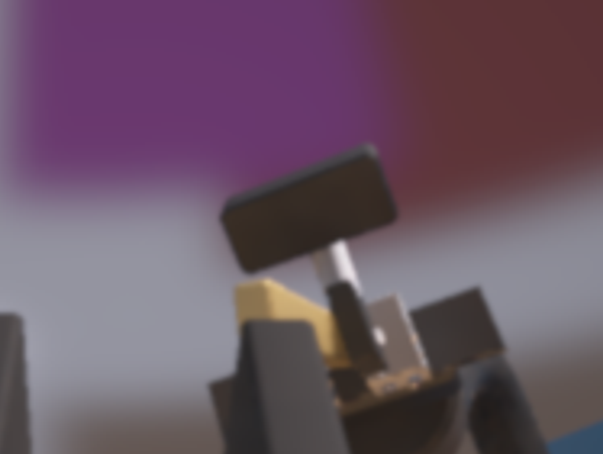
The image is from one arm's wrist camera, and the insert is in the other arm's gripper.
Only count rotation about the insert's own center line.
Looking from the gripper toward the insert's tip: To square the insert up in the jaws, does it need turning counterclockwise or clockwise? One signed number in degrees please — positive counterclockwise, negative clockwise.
-12
